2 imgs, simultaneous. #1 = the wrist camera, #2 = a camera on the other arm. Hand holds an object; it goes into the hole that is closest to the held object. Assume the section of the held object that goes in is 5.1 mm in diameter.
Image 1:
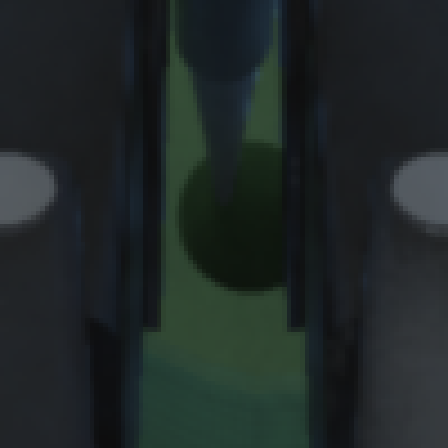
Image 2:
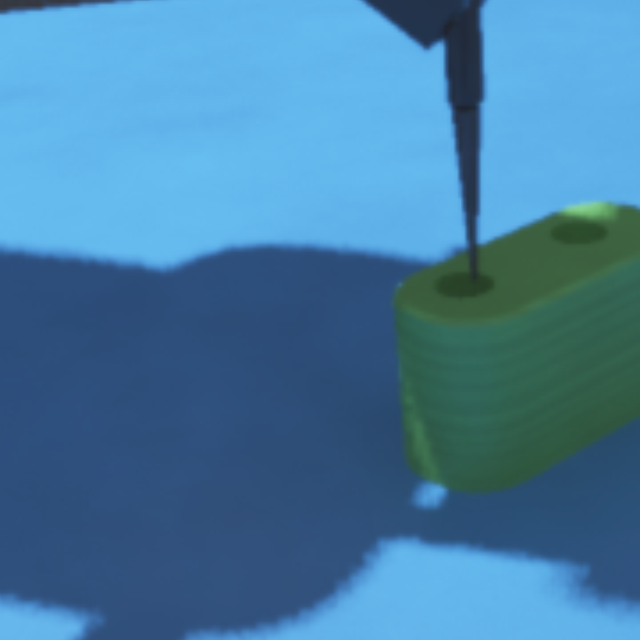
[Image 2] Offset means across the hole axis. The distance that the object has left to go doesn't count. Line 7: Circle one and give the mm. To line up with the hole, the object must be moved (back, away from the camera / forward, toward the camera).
Forward, toward the camera, 1.3 mm
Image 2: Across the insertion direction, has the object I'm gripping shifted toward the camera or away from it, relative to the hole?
It has shifted away from the camera.
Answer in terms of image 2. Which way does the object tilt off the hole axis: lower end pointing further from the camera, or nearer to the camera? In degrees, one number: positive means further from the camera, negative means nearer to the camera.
0
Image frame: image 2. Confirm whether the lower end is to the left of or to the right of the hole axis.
right
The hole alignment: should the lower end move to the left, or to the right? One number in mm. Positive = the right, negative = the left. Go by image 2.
-1.8
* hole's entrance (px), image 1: (250, 215)
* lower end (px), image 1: (223, 197)
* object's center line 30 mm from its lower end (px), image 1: (223, 44)
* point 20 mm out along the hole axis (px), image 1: (252, 119)
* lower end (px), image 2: (474, 279)
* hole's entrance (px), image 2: (463, 284)
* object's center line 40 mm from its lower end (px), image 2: (463, 53)
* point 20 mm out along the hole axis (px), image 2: (457, 174)
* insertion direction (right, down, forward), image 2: [0.06, 0.91, 0.42]
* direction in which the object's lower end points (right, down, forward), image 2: [0.06, 0.91, 0.42]
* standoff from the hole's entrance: 0.2 mm
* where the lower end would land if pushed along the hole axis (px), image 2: (474, 280)
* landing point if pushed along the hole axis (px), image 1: (223, 198)
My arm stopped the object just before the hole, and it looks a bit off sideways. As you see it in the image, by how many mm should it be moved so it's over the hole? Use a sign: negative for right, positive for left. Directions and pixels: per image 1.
-1.9 mm
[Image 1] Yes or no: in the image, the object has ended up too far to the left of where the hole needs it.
Yes
